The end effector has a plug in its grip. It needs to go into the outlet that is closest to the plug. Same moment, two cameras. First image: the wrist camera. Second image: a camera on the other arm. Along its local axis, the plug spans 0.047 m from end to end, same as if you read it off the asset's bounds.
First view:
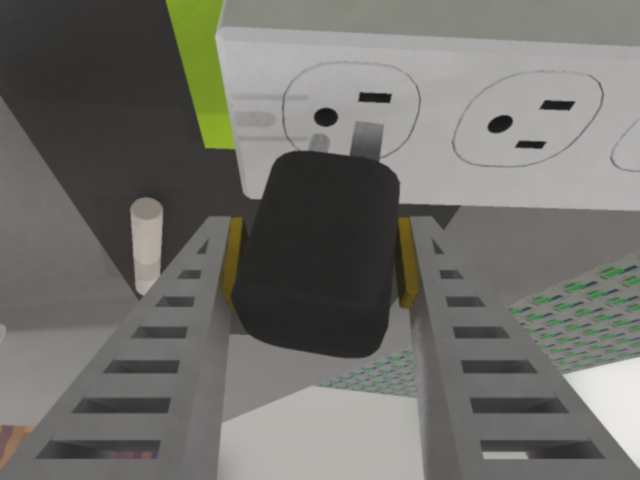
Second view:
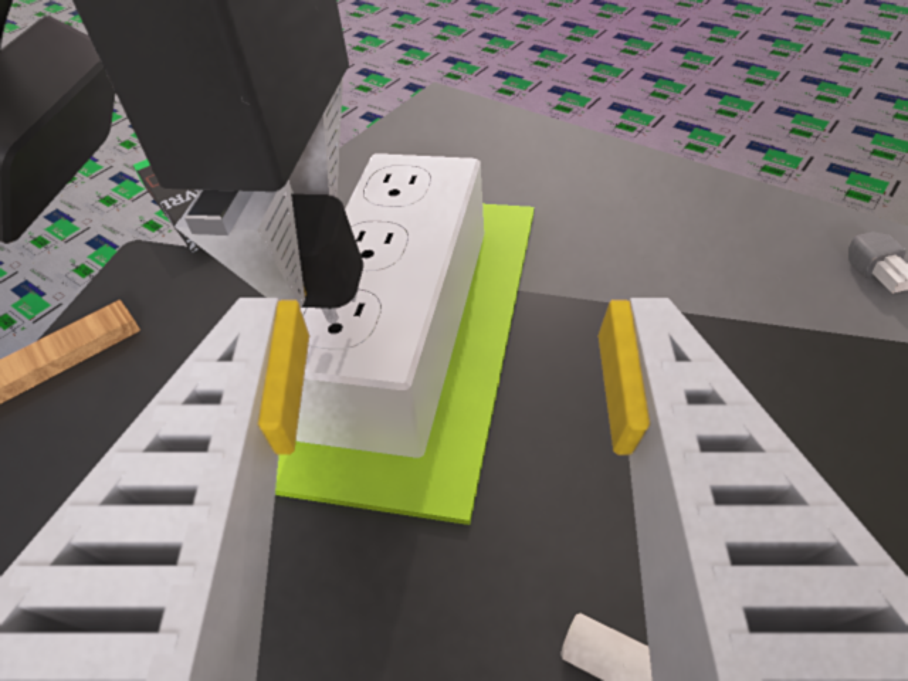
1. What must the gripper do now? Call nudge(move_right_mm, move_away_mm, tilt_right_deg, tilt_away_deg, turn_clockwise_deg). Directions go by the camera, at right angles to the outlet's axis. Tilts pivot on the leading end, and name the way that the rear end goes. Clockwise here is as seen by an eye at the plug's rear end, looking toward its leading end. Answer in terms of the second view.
nudge(0.1, 1.5, 5, 9, 3)
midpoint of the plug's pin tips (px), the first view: (345, 142)
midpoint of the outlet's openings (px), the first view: (349, 118)
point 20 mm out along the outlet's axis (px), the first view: (353, 181)
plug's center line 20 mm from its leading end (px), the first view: (332, 209)
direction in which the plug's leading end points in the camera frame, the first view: [0.17, -0.83, 0.53]
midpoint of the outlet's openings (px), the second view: (340, 317)
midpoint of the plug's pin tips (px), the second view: (336, 306)
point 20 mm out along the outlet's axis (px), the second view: (329, 279)
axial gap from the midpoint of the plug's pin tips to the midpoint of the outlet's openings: 8 mm
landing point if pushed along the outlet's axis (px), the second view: (340, 320)
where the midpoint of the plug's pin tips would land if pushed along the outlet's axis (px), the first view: (344, 120)
